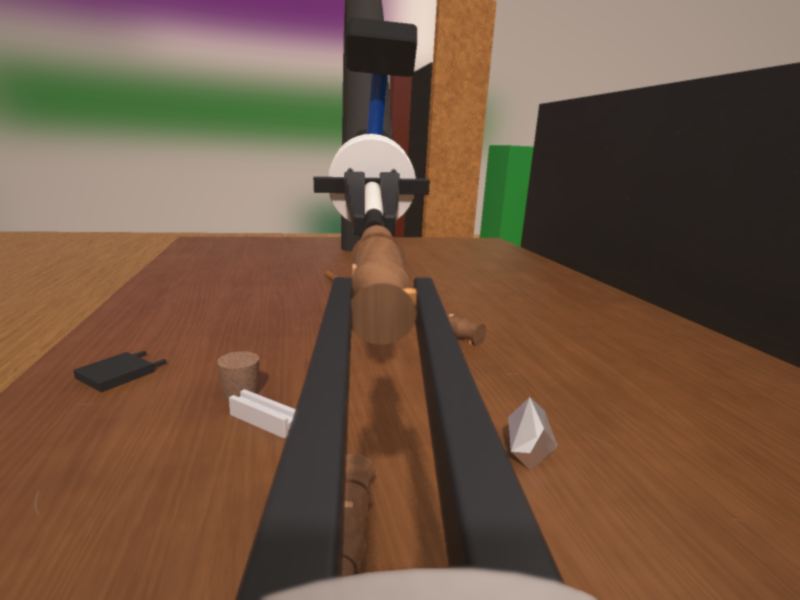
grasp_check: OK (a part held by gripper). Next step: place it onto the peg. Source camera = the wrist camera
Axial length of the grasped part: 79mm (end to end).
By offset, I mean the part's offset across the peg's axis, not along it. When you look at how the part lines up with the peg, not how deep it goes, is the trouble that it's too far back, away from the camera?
No
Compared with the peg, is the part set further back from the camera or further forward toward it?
Further forward
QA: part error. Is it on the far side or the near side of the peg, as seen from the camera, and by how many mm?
Near side, 5.1 mm
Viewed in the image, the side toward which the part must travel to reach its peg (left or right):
Left
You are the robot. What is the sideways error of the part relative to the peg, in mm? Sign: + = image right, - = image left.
+0.8 mm
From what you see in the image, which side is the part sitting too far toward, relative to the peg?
The right
